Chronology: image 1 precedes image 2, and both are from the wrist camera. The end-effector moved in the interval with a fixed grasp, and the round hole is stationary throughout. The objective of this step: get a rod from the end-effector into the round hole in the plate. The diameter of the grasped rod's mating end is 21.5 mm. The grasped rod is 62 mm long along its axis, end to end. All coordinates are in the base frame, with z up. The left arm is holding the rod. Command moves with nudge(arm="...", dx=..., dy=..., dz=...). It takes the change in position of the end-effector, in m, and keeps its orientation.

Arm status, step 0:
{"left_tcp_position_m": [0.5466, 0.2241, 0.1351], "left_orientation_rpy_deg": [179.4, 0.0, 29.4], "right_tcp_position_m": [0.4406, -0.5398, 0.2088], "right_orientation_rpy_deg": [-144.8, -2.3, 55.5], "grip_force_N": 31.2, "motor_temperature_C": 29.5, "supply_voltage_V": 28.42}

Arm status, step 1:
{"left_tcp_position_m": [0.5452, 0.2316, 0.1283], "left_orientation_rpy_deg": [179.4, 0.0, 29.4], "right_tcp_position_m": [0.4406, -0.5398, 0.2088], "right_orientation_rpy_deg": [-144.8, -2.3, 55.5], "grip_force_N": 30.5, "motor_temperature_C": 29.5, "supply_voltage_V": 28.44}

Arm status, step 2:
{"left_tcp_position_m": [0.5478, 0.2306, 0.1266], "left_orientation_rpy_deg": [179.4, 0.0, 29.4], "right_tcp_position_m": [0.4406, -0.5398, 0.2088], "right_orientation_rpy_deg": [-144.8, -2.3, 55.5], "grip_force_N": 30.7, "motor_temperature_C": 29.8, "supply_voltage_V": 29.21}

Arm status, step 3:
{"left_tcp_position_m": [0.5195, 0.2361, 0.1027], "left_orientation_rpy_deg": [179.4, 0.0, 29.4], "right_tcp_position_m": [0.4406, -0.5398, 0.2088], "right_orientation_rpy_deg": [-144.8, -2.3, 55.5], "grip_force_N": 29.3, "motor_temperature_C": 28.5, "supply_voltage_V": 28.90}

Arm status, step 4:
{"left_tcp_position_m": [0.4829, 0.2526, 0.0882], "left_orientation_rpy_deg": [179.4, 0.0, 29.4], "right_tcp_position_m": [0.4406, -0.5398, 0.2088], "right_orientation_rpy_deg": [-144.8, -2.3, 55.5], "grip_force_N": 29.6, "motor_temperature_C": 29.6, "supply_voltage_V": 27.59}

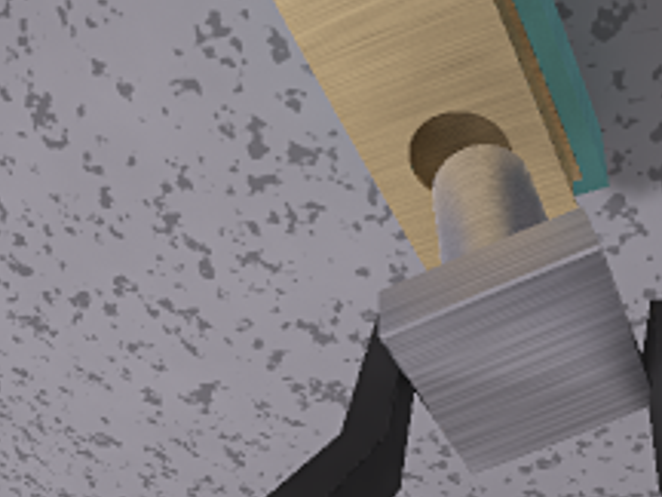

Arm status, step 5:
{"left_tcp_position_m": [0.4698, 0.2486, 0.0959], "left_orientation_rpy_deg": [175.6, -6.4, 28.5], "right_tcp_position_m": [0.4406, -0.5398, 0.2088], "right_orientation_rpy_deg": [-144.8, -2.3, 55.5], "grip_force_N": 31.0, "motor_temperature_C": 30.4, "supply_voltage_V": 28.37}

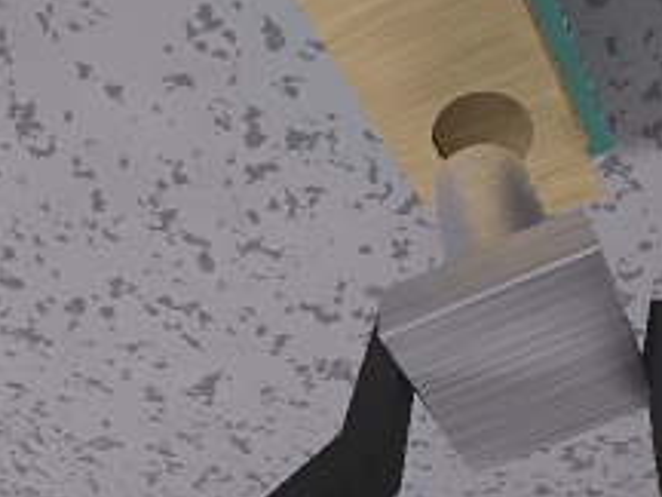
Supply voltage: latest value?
28.37 V
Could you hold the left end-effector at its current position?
nudge(arm="left", dx=0.0000, dy=0.0000, dz=0.0000)
